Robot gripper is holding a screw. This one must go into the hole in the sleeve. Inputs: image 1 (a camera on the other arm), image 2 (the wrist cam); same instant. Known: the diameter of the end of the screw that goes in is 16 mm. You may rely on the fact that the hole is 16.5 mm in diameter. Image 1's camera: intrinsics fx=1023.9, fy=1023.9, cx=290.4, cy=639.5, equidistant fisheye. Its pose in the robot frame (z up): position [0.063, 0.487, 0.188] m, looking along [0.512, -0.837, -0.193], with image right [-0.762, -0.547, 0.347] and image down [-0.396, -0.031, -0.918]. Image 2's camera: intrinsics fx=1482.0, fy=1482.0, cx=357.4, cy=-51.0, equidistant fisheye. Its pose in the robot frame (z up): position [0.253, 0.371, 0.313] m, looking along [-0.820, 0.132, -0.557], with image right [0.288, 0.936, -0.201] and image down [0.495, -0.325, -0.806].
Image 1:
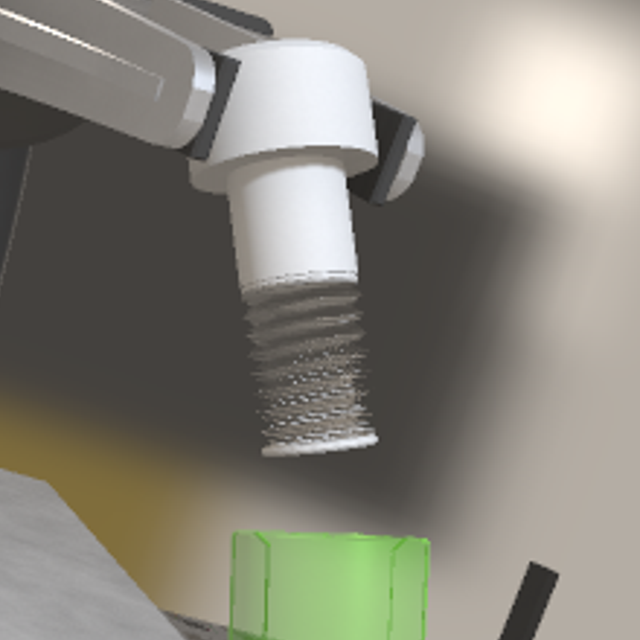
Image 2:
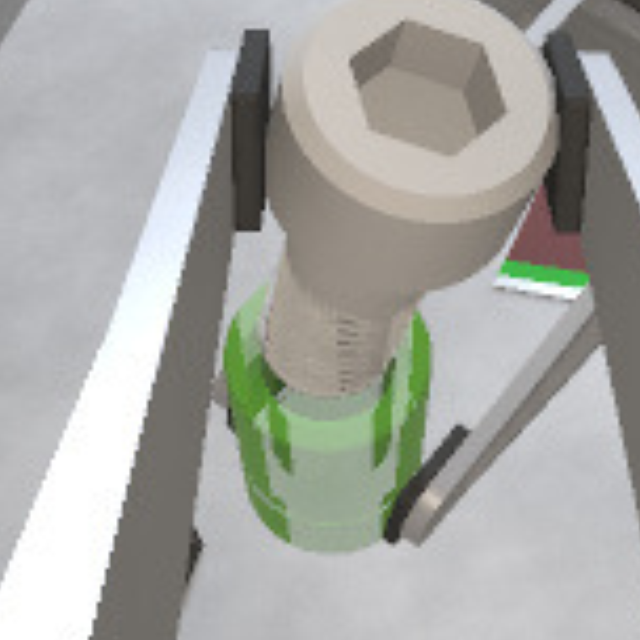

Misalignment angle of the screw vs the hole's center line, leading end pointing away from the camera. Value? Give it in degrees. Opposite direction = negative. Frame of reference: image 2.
1
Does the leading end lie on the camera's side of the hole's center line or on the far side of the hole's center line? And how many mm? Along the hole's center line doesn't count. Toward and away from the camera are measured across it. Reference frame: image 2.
3.0 mm to the camera's side
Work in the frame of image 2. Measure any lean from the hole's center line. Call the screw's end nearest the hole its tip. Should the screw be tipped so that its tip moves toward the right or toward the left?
Its tip should move toward the right.
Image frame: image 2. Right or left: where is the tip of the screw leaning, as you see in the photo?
left
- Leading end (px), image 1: [320, 450]
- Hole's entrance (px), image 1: [330, 534]
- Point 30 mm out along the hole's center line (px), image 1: [339, 305]
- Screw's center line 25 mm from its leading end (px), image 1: [296, 263]
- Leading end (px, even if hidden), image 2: [324, 338]
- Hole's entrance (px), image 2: [327, 354]
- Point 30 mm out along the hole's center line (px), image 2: [323, 234]
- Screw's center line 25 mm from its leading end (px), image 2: [366, 237]
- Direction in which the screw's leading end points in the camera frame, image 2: [-0.19, 0.62, 0.76]
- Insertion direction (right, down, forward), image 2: [0.00, 0.65, 0.76]
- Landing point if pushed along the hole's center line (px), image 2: [326, 376]
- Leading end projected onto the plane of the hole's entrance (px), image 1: [317, 533]
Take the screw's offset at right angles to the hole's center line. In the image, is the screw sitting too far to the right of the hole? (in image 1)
No
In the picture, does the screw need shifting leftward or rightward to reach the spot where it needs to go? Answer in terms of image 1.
It needs shifting rightward.
